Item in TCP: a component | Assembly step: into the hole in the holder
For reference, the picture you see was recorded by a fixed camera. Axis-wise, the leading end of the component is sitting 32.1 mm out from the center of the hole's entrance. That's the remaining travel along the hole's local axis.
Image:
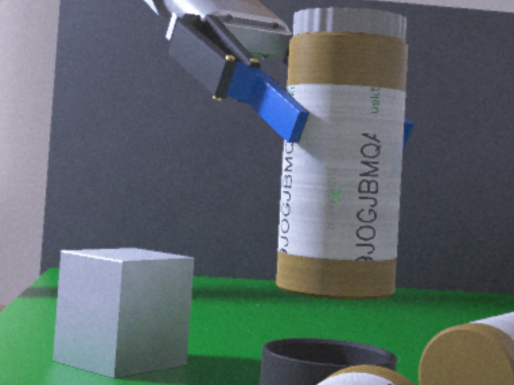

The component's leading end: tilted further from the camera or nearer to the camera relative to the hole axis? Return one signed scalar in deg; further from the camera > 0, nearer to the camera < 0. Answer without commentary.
+1

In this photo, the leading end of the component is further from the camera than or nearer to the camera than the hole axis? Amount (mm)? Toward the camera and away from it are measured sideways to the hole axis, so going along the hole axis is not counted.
Unclear from this view: probably between 11.0 mm nearer and 5.0 mm further. A closer look or another angle would help.

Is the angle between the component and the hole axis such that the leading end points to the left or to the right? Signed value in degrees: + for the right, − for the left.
+1

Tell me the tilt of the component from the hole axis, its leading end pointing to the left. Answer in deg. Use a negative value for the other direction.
-1
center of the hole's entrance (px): [329, 350]
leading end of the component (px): [334, 290]
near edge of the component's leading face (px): [334, 299]
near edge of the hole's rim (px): [328, 363]
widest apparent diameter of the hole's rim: 120 px
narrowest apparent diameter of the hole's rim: 23 px
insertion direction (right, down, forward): [-0.07, 1.00, -0.01]
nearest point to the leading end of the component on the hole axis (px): [333, 290]
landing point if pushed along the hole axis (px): [330, 351]
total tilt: 1°
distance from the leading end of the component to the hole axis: 1.7 mm
